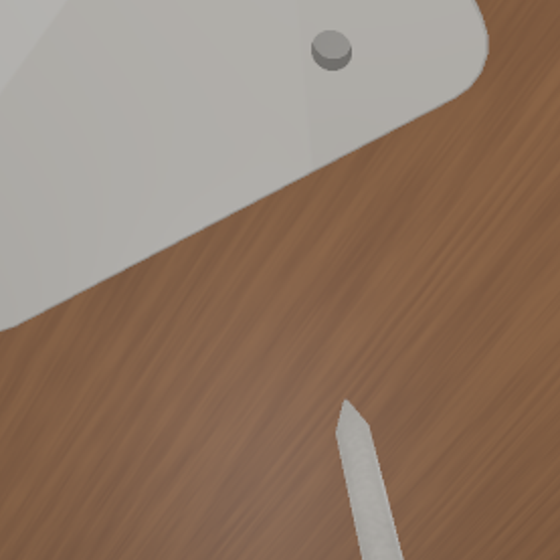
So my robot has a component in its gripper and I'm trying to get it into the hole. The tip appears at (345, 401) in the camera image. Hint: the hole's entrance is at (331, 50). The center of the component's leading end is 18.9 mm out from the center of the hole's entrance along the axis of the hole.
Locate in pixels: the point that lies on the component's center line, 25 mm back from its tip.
(376, 531)
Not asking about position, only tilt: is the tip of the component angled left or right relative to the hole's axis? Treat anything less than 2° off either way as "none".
Left
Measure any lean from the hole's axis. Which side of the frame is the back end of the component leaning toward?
Right
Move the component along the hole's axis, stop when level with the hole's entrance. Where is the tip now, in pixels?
(346, 325)
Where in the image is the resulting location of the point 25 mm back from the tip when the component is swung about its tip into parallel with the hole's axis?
(344, 534)
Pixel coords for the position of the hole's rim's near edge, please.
(332, 30)
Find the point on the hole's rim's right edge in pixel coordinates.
(352, 52)
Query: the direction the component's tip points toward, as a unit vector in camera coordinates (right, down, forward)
[-0.27, -0.56, 0.78]
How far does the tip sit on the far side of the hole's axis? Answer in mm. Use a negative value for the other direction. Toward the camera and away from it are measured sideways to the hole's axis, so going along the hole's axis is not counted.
40.8
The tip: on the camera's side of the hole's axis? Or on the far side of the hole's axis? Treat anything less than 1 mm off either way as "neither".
Far side
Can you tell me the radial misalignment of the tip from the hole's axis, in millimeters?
40.9 mm
